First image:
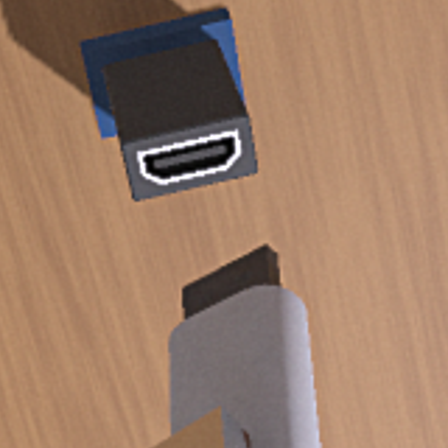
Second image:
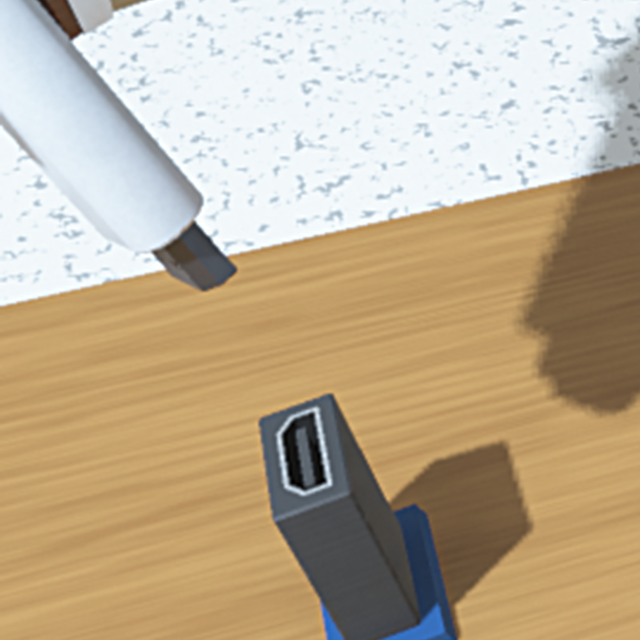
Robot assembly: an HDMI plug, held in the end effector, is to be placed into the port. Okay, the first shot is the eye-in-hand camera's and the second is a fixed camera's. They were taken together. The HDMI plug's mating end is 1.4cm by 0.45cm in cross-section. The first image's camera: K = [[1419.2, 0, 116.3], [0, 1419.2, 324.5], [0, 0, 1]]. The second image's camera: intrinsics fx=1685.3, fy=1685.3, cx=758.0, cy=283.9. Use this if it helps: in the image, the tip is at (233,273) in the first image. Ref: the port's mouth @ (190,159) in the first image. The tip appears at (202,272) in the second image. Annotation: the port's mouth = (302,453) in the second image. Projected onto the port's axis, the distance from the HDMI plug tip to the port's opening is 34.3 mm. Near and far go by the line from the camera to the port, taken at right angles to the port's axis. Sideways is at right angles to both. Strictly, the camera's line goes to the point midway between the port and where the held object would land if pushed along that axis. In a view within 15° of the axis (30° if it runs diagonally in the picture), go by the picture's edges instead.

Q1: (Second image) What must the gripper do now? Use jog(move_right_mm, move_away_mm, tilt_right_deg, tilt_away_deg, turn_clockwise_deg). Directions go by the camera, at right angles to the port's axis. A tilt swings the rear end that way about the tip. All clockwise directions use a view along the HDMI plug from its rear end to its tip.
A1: jog(0.2, 0.7, 12, -12, 28)
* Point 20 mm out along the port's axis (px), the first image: (211,222)
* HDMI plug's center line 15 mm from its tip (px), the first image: (238,358)
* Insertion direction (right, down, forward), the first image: [-0.10, -0.55, 0.83]
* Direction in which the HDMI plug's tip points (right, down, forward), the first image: [0.01, -0.76, 0.65]
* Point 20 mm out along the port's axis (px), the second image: (246,350)
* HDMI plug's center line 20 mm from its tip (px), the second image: (92,149)
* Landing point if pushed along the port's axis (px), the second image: (303,456)
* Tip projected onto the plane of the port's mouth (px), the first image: (195,158)
